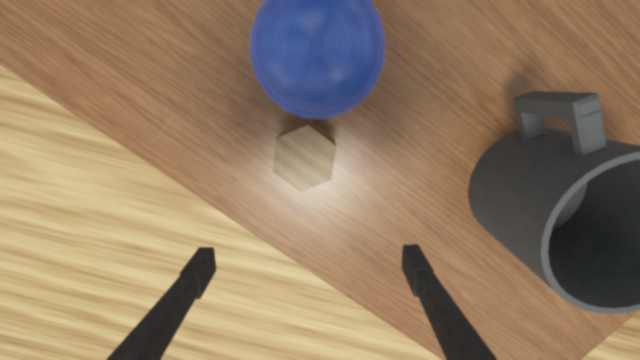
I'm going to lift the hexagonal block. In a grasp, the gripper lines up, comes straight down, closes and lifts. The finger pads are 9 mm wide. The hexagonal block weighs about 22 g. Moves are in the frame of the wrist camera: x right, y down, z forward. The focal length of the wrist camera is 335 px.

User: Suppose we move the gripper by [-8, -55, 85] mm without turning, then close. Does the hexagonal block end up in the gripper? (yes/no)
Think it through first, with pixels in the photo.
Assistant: Open fingertips: [242, 150] and [360, 149]
Their height above the table: 8 mm
Way in: clear.
The fingers overlap it by 22 mm from their tips.
Width at the pads: 38 mm
Once gripped, the pads press on it about 5° from head-on.
Weight: about 22 g
Center of mass: [305, 154], 2 mm horizontally from the middle of where it's gripped
The pads can hold that.
Answer: yes
